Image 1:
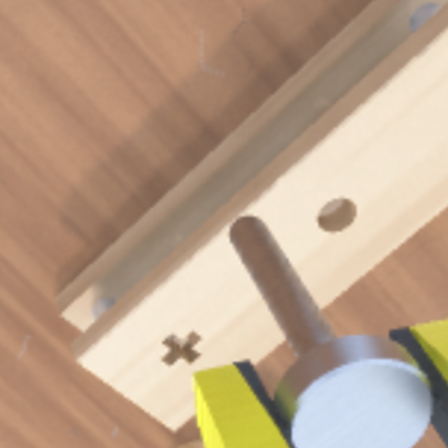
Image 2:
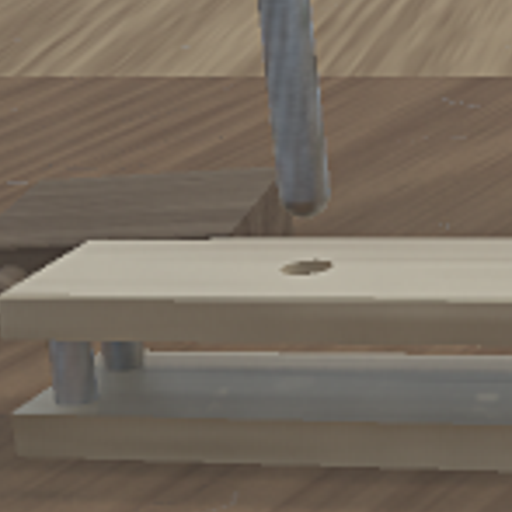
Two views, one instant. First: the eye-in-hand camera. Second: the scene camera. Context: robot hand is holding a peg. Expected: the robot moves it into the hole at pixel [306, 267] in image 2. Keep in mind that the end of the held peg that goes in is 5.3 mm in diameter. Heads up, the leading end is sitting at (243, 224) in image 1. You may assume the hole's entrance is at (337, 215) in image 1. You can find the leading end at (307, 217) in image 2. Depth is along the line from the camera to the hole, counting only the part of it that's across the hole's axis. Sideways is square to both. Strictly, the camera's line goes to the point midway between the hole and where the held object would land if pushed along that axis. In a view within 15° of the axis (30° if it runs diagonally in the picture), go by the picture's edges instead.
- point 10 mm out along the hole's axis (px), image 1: (362, 249)
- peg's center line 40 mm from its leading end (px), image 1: (346, 396)
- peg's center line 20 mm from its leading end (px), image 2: (286, 25)
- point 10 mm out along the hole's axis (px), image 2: (297, 179)
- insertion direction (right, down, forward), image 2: [0.10, 0.96, 0.25]
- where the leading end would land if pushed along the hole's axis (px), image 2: (317, 312)
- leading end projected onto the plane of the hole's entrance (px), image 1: (222, 190)
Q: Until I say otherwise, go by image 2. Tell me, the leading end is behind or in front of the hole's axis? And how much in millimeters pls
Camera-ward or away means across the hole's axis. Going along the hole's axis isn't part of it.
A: in front, 18.7 mm
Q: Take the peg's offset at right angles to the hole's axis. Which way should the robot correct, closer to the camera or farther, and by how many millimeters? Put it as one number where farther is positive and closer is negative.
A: +18.7 mm
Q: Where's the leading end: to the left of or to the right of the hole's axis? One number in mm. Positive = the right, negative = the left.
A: 0.6
